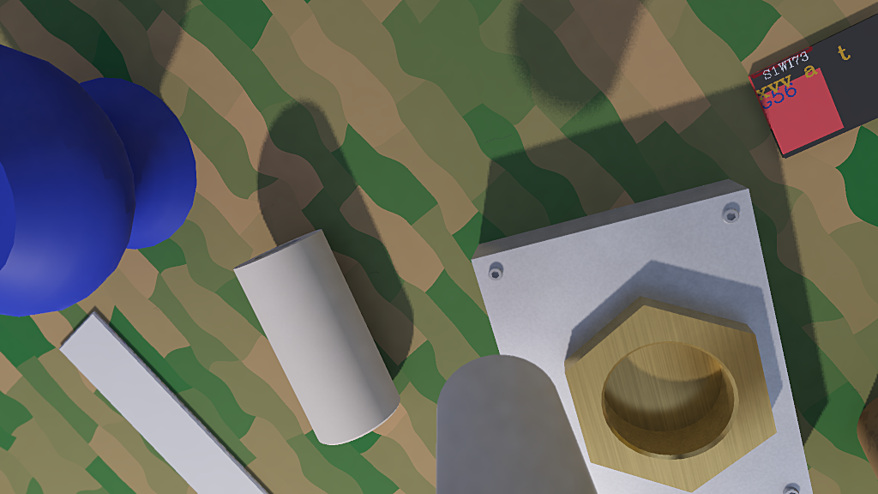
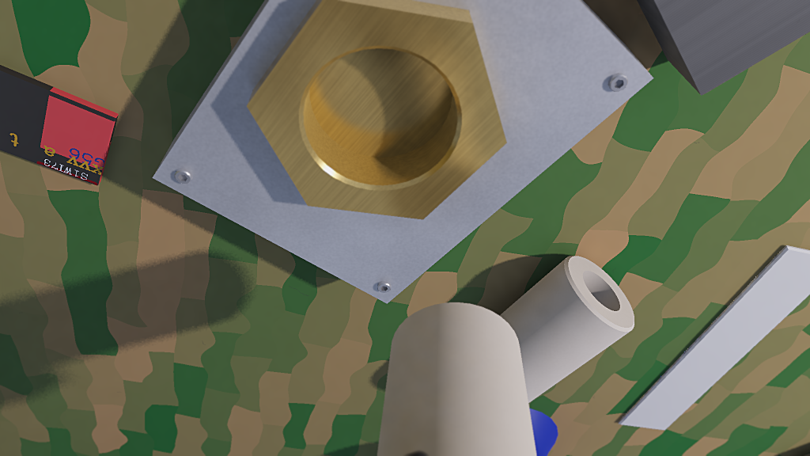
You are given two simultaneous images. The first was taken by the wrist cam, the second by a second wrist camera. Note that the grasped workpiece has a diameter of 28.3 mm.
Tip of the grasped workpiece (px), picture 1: (498, 411)
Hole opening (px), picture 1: (668, 402)
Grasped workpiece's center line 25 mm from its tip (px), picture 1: (511, 481)
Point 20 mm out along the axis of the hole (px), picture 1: (684, 444)
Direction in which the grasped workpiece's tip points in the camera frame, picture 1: [0.00, -0.25, 0.97]
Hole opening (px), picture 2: (380, 125)
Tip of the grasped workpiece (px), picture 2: (454, 352)
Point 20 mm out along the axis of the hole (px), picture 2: (380, 179)
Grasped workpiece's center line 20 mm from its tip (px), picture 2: (455, 427)
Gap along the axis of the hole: 29 mm
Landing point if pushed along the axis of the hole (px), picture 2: (444, 262)
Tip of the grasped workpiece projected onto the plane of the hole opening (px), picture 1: (507, 358)

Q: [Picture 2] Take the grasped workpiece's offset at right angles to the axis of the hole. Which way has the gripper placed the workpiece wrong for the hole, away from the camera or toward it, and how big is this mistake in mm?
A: Away from the camera, 42 mm.

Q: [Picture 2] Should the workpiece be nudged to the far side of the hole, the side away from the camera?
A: No

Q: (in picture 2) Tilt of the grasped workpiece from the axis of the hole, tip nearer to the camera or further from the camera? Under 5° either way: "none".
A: Further

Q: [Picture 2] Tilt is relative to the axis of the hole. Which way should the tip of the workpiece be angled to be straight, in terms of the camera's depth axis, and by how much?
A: Toward the camera, 9°

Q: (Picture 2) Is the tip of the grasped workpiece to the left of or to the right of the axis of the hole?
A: Right

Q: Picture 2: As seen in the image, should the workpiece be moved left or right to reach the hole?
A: Left
